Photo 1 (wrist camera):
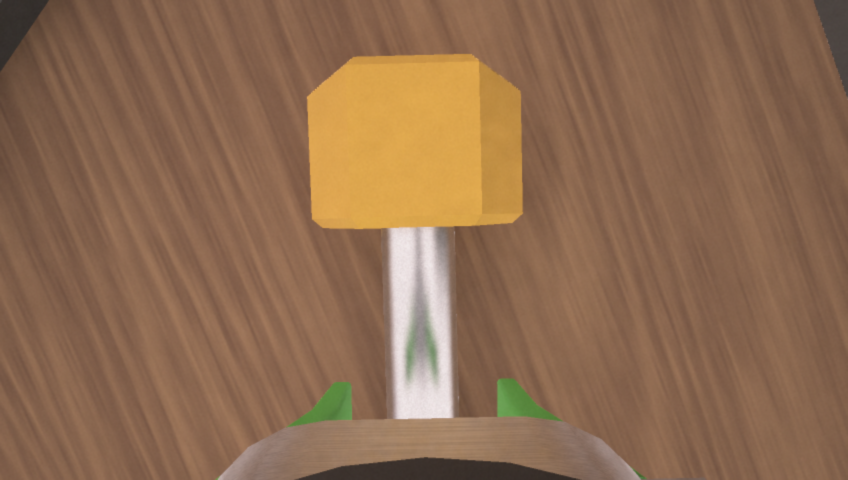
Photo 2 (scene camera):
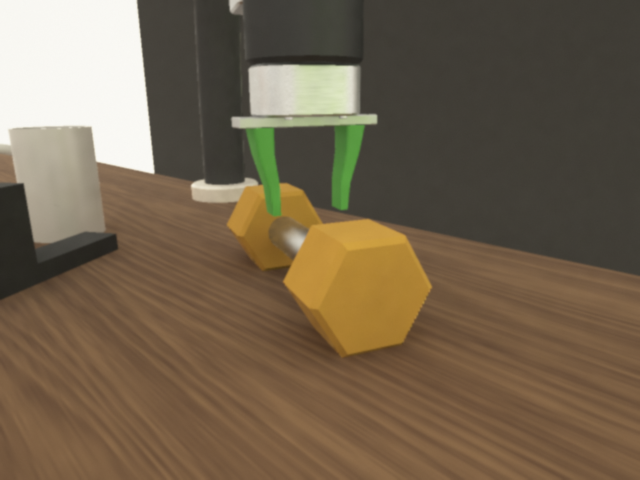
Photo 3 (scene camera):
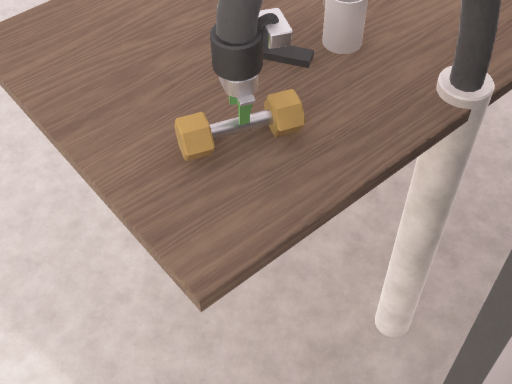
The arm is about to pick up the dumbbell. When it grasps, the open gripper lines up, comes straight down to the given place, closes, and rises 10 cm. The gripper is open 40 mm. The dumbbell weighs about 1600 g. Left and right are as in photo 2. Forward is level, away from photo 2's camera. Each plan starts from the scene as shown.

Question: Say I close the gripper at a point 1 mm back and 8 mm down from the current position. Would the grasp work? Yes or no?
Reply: No

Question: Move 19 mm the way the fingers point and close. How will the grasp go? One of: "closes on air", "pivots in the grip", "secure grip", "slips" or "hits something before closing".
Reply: slips

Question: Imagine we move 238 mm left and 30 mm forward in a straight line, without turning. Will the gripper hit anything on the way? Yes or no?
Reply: Yes

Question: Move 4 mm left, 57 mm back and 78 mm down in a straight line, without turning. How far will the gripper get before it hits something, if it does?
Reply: About 34 mm
